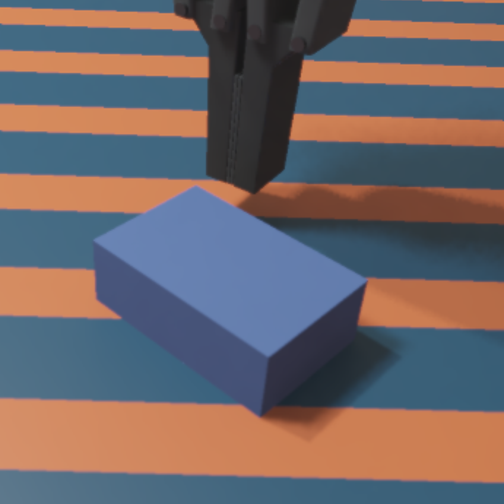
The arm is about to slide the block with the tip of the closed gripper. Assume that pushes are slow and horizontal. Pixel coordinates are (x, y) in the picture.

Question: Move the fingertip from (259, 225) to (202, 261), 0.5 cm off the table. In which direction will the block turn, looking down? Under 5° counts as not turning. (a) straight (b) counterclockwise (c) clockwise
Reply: b
